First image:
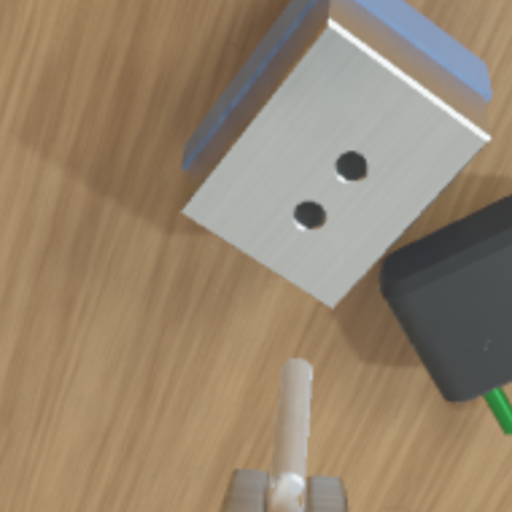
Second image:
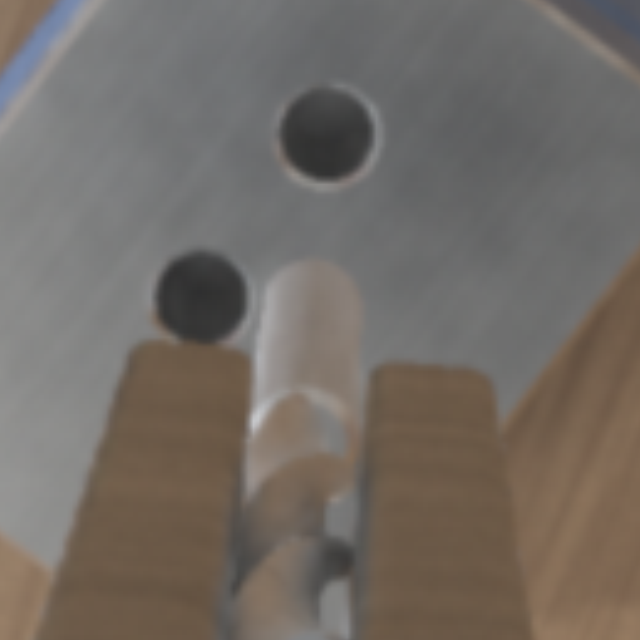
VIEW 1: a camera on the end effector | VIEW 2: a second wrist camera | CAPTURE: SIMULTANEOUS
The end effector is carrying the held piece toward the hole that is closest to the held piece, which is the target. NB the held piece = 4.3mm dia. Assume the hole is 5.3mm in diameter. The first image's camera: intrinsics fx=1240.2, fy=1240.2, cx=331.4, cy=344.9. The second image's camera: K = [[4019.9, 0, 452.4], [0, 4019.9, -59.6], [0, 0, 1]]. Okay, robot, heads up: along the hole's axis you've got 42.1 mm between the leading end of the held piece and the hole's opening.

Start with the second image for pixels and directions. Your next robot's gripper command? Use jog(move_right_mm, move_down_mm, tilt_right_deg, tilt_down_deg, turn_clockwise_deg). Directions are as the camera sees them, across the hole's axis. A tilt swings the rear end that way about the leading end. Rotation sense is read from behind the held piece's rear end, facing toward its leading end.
jog(0.0, -0.1, 0, 0, 0)
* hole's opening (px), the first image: (309, 216)
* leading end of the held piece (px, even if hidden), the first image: (297, 368)
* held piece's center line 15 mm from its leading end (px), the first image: (291, 438)
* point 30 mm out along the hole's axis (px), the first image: (301, 319)
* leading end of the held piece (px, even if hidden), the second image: (312, 304)
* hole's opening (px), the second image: (327, 135)
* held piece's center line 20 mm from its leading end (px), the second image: (304, 416)
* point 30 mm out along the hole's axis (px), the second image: (316, 247)
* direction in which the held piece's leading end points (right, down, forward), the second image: [-0.02, -0.13, 0.99]
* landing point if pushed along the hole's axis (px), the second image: (327, 136)
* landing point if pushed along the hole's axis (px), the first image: (309, 215)
